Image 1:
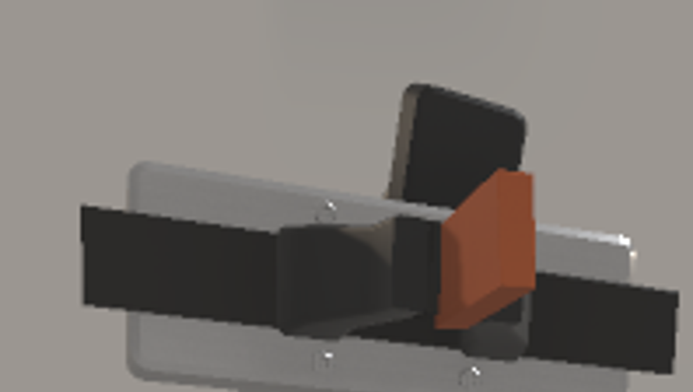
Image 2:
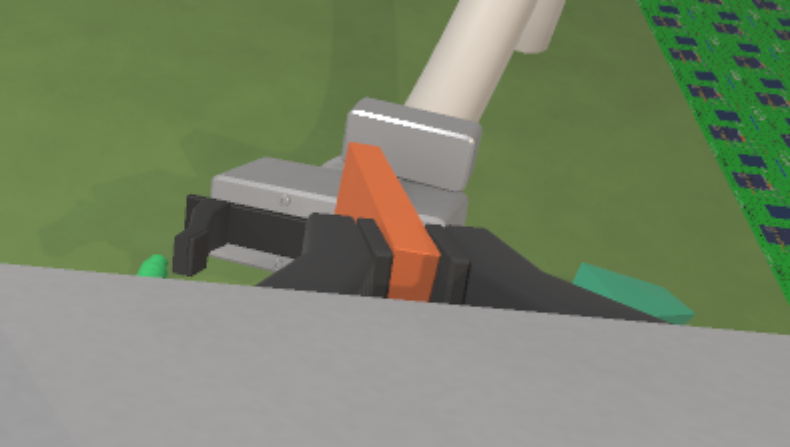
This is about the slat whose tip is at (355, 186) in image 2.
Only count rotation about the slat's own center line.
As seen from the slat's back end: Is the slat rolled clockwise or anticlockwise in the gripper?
clockwise
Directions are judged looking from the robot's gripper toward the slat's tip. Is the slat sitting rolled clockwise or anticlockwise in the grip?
clockwise
